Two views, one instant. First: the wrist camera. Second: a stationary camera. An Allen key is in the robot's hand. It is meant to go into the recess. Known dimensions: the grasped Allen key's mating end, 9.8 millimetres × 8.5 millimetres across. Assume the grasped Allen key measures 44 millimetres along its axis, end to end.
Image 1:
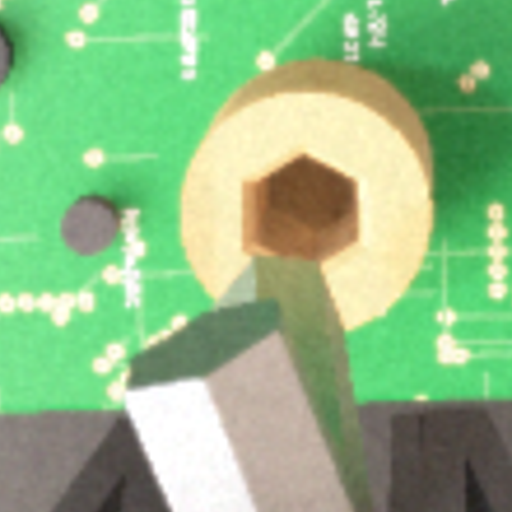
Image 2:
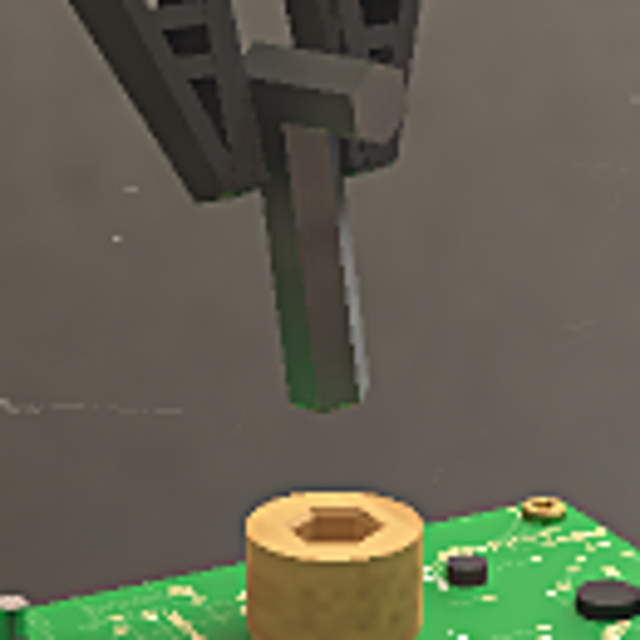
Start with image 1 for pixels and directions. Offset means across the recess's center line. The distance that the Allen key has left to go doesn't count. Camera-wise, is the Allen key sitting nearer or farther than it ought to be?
farther
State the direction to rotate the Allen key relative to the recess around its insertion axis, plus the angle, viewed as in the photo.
clockwise, 19.6°
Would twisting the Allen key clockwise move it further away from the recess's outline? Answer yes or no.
No
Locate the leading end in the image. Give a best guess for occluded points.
(277, 309)
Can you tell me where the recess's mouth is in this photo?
(305, 215)
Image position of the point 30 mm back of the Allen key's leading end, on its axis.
(290, 492)
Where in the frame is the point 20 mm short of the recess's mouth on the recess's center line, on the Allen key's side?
(282, 299)
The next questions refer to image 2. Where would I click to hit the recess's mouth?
(333, 525)
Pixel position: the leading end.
(329, 398)
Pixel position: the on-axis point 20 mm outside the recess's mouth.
(333, 366)
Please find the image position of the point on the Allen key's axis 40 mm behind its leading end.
(288, 77)
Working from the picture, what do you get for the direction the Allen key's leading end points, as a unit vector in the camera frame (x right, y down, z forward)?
[0.17, 0.90, 0.40]
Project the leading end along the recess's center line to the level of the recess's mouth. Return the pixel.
(330, 516)
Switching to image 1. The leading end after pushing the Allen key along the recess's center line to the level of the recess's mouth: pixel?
(295, 245)
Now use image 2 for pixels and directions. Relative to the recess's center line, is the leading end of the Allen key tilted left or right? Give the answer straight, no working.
Right
